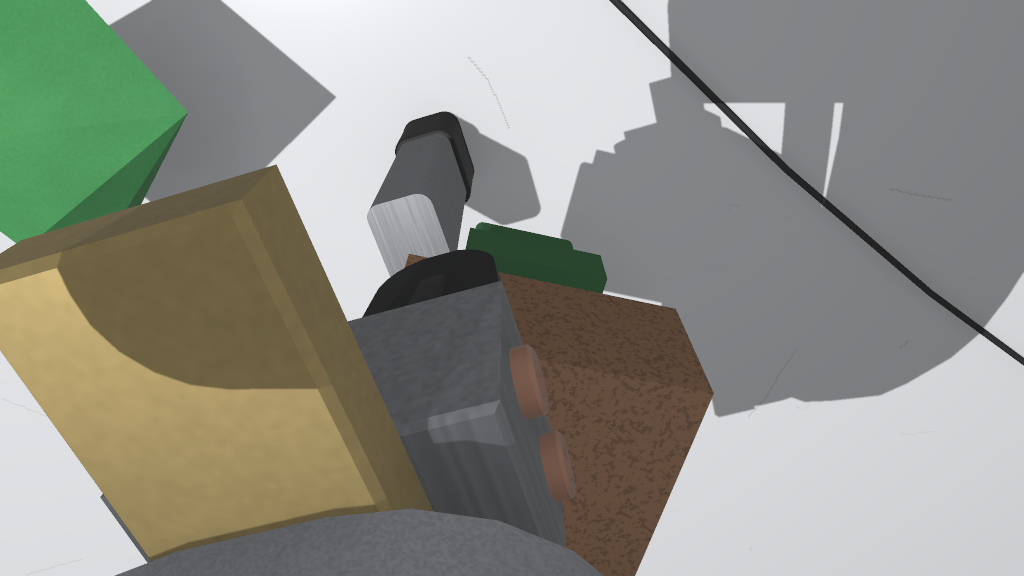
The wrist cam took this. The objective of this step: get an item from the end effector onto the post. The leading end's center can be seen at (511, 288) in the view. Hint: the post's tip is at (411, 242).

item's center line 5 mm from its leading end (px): (511, 297)
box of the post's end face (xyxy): [362, 190, 458, 292]
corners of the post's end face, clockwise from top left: (362, 208), (427, 190), (458, 275), (396, 292)
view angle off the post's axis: 24.1°
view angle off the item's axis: 26.5°
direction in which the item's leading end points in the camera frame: [-0.01, -0.45, 0.89]
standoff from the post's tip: 21 mm
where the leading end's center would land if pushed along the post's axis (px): (510, 252)
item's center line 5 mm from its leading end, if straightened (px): (511, 297)
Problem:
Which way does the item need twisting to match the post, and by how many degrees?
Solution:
Counterclockwise, 29.3°
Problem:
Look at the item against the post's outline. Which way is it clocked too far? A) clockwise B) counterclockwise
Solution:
A
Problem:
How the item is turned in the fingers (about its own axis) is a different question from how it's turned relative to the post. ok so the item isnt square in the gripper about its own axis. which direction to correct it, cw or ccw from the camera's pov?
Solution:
ccw
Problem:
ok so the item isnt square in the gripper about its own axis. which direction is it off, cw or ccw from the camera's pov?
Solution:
cw
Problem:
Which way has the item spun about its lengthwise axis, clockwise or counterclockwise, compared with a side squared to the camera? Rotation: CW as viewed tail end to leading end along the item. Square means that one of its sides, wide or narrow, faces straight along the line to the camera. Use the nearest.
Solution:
clockwise
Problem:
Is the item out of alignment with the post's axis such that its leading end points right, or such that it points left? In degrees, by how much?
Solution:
0.0°
